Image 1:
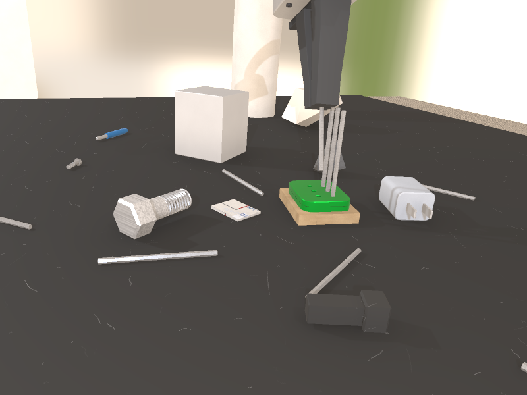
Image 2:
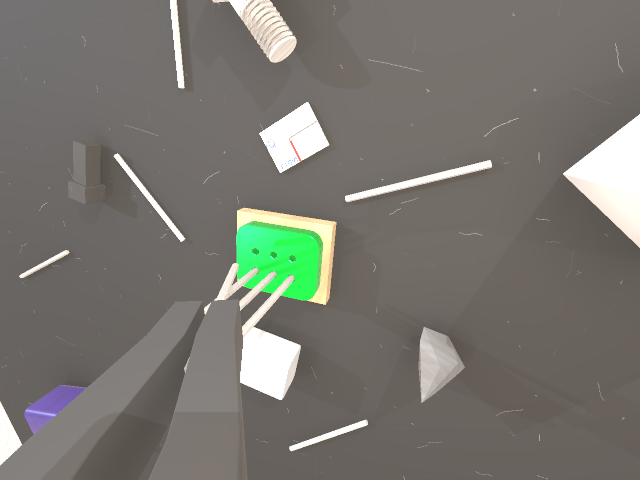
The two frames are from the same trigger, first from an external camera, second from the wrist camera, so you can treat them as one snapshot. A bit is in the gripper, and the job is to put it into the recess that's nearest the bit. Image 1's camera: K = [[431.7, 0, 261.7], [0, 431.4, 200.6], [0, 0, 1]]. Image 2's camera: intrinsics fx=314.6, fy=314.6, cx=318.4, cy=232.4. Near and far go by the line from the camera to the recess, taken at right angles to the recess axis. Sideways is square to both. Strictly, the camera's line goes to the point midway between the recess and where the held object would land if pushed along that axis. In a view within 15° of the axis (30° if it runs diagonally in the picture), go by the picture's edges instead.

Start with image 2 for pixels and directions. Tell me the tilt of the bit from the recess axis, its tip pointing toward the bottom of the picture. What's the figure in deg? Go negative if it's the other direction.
-14
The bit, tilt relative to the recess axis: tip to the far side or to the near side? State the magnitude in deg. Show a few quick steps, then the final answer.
Tip at [235, 265]
20 mm back along its center line: [227, 285]
If it were straight, that would be at [211, 282]
The difference has a component of 8.6 px to the near side
At about 1.73 px/mm, that's 8.6 / 1.73 = 5.0 mm
Its back end leans asin(5.0 / 20) = 14° that way, so its tip points to the far side
=> 14° to the far side
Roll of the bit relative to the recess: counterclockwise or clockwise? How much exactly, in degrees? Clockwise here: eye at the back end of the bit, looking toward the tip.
Can't tell exactly from this view: somewhere between 29° clockwise and 14° counterclockwise. A closer look or another angle would help.
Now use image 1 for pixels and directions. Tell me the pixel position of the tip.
[321, 170]
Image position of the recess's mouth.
[318, 195]
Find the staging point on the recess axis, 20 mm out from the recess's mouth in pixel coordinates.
[321, 171]
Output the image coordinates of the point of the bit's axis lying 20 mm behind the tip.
[321, 143]
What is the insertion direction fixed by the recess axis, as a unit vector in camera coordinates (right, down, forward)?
[-0.06, 0.93, 0.37]
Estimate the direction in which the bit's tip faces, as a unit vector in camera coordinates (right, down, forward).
[0.00, 1.00, 0.03]
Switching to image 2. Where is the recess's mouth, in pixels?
[255, 251]
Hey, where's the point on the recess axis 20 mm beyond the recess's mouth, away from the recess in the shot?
[236, 265]
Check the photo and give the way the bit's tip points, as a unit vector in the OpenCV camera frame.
[-0.06, -0.34, 0.94]
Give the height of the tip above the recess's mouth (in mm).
21.0
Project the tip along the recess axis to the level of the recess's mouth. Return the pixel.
[255, 251]
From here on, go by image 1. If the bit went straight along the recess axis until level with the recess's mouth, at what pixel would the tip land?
[318, 195]
